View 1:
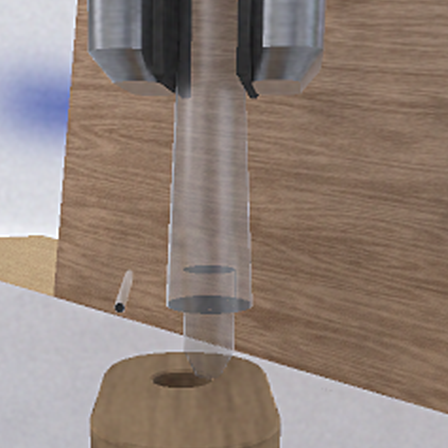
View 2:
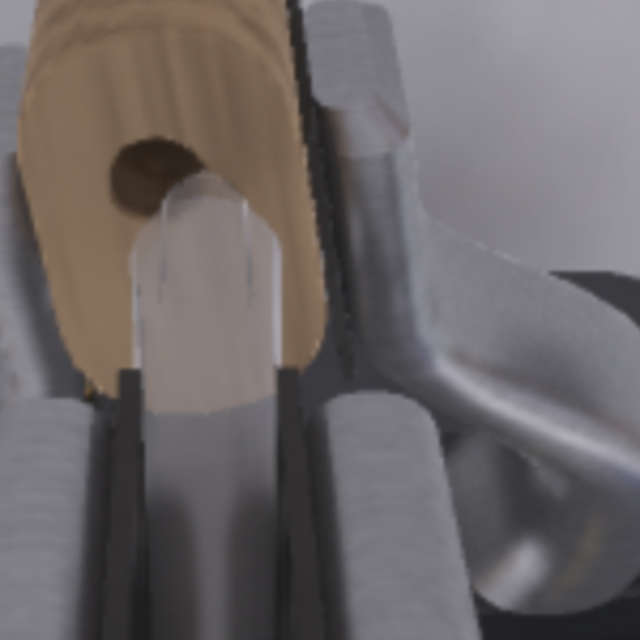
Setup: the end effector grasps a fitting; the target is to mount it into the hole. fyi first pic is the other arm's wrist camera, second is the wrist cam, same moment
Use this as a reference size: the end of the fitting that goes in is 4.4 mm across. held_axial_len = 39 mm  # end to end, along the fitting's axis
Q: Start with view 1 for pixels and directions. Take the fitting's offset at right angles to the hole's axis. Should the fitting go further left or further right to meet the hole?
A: left
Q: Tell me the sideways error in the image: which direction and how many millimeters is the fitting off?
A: Right, 2.4 mm
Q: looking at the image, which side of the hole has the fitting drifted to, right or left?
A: right
